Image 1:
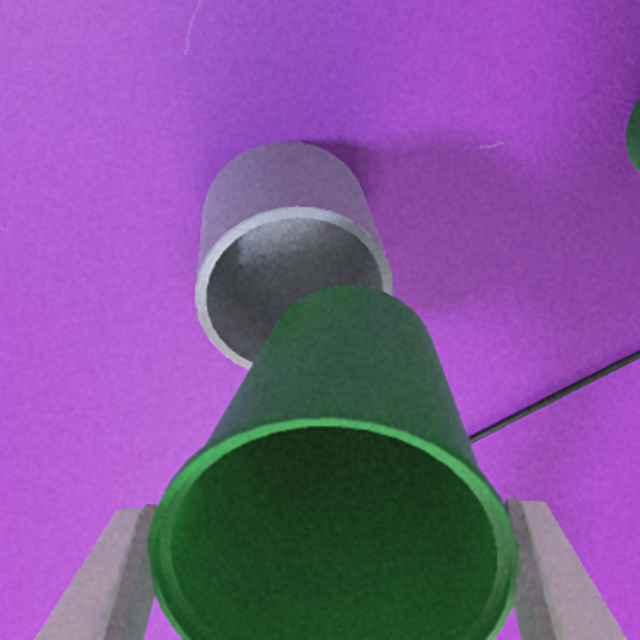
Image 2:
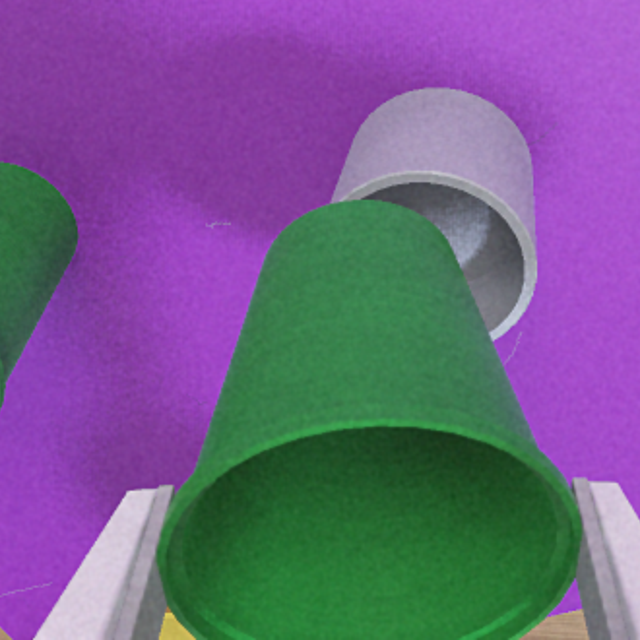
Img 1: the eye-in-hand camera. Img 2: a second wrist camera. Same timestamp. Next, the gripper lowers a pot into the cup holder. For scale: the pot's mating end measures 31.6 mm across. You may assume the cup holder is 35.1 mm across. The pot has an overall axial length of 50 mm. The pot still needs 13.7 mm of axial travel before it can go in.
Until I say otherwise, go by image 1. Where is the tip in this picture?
(351, 360)

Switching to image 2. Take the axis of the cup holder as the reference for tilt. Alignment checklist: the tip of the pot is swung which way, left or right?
left

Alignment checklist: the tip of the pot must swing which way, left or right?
right

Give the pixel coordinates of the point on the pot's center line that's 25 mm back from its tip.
(365, 398)

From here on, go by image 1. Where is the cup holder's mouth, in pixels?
(296, 297)

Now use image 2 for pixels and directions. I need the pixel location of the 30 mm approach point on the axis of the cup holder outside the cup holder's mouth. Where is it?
(406, 385)

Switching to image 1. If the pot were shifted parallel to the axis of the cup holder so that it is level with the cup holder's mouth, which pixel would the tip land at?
(342, 320)

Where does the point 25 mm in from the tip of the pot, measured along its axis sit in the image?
(343, 446)

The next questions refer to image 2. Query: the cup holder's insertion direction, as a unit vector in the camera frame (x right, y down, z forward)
[0.11, -0.45, 0.89]

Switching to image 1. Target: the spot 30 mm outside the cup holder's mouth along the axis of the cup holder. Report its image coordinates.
(308, 393)

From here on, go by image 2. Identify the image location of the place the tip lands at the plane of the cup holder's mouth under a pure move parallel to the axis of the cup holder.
(372, 236)

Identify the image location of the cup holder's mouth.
(424, 269)

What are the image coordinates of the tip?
(360, 281)

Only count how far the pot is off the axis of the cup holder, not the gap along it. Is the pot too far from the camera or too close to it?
Too close to the camera, by 5 mm.

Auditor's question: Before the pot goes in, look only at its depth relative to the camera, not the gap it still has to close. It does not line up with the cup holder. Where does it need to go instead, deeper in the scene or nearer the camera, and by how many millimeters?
Deeper in the scene, 5 mm

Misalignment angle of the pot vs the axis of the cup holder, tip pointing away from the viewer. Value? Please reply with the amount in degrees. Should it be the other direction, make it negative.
-2
